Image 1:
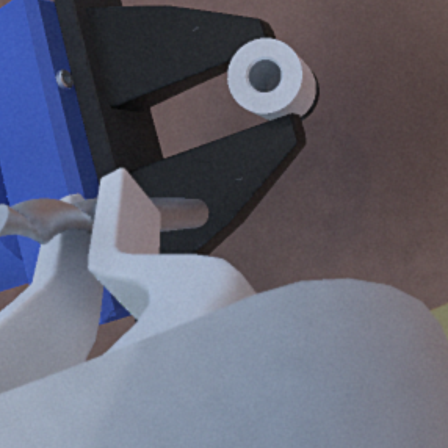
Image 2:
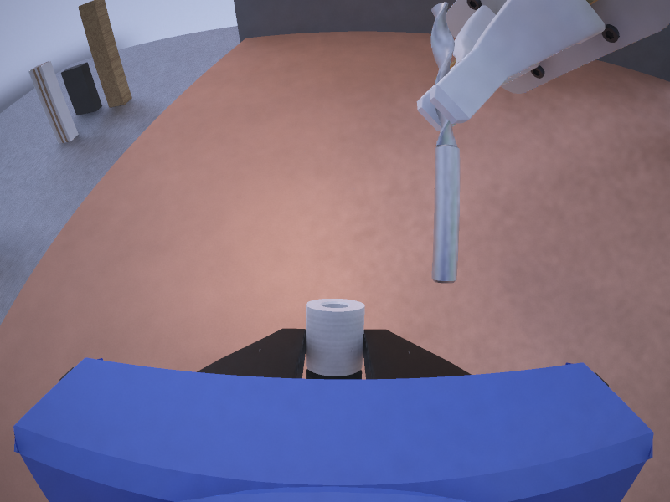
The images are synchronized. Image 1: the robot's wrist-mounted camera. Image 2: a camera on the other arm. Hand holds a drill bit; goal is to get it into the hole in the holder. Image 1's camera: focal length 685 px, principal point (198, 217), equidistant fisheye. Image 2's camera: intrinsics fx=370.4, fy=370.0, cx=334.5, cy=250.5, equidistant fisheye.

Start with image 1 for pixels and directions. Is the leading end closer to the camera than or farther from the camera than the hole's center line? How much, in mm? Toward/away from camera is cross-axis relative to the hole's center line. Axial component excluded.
3.0 mm farther
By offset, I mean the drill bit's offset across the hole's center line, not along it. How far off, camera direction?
3.0 mm too far from the camera.
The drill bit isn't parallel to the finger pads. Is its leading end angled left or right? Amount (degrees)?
0°
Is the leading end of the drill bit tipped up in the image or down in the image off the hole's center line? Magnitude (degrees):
0°
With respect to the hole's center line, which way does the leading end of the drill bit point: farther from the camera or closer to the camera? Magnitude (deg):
0°
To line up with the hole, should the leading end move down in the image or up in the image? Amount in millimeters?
30.9 mm up
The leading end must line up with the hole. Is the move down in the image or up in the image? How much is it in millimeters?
30.9 mm up
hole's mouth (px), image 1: (264, 75)
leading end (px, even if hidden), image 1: (195, 213)
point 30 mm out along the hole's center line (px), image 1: (222, 44)
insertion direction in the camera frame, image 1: [0.32, -0.02, 0.95]
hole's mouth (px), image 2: (335, 304)
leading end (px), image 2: (444, 281)
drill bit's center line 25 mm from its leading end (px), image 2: (447, 169)
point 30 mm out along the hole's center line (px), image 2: (337, 193)
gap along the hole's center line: 9.8 mm
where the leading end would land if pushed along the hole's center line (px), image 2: (441, 323)
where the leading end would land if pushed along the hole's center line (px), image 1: (211, 212)
